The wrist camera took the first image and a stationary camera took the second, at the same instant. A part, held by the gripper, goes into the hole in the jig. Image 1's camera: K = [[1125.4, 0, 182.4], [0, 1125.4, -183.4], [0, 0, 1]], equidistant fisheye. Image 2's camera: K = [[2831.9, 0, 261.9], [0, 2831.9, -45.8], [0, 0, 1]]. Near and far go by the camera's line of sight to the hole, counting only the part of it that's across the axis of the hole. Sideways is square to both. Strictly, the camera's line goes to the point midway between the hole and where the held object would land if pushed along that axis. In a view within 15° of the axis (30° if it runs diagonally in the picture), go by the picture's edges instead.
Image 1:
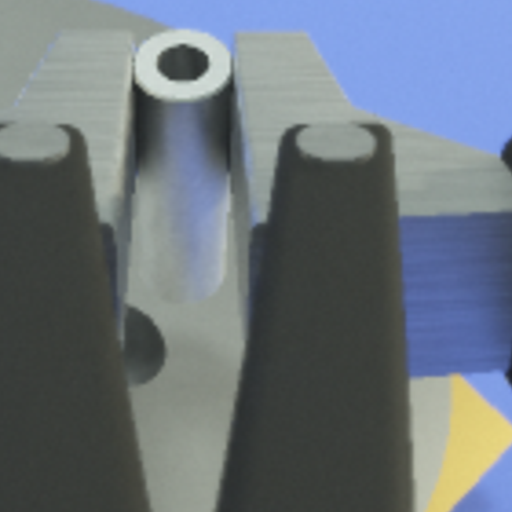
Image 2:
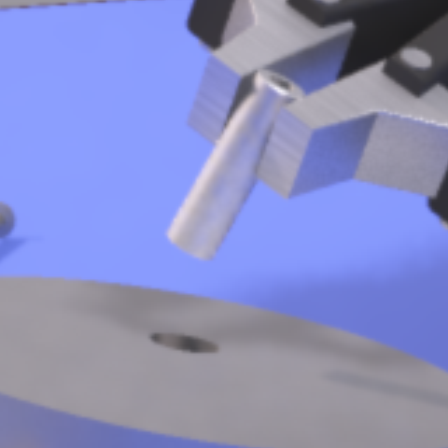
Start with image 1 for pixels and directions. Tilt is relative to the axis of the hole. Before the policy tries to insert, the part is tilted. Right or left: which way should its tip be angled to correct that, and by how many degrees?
Left, 18 degrees
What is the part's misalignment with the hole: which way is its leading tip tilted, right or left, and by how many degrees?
Right, 18 degrees
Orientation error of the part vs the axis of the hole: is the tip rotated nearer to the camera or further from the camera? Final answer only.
further
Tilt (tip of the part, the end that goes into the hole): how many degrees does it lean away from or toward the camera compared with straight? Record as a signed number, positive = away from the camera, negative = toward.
11°
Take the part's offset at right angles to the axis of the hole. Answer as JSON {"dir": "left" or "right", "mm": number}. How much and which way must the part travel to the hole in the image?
{"dir": "left", "mm": 1.4}
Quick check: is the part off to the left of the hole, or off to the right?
It's off to the right.
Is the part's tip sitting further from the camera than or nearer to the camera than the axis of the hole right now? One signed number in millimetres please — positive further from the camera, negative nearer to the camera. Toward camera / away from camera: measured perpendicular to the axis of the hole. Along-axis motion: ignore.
1.0
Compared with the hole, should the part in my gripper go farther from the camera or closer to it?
It should go closer to the camera.
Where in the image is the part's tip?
[182, 269]
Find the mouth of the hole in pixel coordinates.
[117, 342]
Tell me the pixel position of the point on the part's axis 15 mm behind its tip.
[182, 167]
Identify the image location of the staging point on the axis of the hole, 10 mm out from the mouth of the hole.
[150, 290]
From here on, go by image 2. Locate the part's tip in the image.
[190, 245]
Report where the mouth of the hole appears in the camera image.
[184, 343]
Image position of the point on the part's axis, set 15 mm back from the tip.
[240, 156]
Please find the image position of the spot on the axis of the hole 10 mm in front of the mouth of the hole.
[197, 274]
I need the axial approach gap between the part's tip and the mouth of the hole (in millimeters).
13.9
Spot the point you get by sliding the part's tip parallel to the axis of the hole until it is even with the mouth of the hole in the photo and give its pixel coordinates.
[173, 340]
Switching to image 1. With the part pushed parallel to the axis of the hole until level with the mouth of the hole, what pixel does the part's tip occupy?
[134, 343]
